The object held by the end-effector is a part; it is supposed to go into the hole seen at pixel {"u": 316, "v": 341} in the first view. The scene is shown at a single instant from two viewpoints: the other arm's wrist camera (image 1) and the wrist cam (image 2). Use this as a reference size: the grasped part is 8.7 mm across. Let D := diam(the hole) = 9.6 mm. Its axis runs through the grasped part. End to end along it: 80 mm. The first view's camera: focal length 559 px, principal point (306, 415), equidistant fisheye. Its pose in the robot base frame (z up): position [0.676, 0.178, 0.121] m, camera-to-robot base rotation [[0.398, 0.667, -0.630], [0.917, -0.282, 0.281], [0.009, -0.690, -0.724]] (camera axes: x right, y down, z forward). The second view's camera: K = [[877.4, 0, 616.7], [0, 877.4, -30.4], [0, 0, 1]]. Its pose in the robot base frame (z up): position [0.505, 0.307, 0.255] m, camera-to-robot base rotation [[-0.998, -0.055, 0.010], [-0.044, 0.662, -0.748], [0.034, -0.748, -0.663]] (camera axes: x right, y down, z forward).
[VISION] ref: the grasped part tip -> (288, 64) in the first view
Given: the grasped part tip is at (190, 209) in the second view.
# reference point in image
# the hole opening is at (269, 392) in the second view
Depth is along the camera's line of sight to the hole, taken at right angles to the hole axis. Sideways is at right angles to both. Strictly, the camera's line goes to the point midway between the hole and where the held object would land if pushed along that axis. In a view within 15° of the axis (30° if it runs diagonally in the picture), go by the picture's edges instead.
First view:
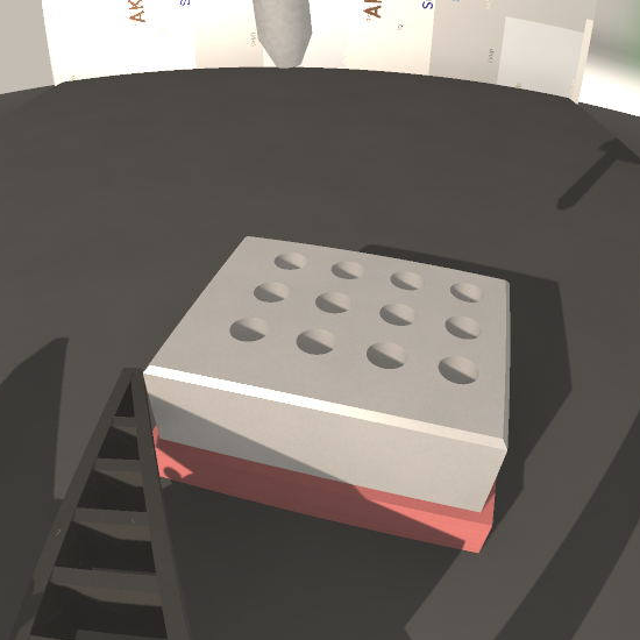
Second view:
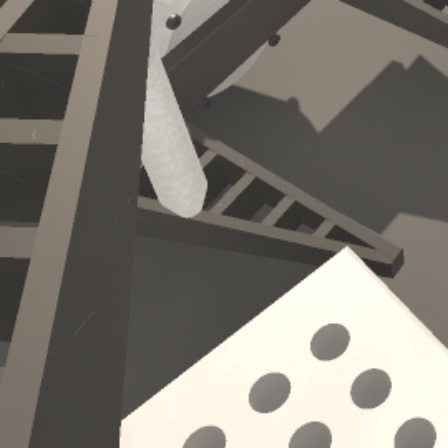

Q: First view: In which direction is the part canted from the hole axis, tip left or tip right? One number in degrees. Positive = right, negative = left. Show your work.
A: Tip at (288, 64)
10 mm back along its center line: (281, 8)
If it were straight, that would be at (288, 6)
The difference has a component of 6.8 px left
At about 6.42 px/mm, that's 6.8 / 6.42 = 1.1 mm
Its top leans asin(1.1 / 10) = 6° that way, so its tip points right
Answer: 6
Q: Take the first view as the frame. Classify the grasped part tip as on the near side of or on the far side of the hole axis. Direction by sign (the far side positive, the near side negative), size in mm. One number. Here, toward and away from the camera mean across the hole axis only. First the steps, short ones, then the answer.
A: The first view: tip at (288, 64), hole at (316, 341)
The second view: tip at (190, 209), hole at (269, 392)
Let g be the gap along the axis, d the offset away from the first view's camera, and s the offset to the right in the first view
s ≈ -5.8 mm
In the first view it looks 46.0 mm out along the axis: 0.78 g + 0.63 d + 0.02 s = 46.0
In the second view it looks 37.7 mm out along the axis: 0.48 g - 0.8 d - 0.36 s = 37.7
Solving: g = 64.0 mm, d = -6.1 mm
Answer: -6.1
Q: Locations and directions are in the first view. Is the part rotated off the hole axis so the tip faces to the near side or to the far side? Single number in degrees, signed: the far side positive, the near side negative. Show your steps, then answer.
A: If it were straight, the part would be seen about 80° from end-on
It's seen about 75° from end-on
Its top leans 80 - 75 = 5° to the near side, so its tip points to the far side
Answer: 5
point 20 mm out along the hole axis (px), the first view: (318, 268)
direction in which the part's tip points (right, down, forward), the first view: [0.10, 0.62, 0.78]
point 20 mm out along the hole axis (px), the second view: (249, 353)
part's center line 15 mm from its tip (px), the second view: (168, 154)
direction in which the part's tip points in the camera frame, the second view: [0.00, 0.83, 0.56]
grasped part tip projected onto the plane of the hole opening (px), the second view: (266, 358)
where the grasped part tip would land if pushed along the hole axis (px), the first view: (290, 358)
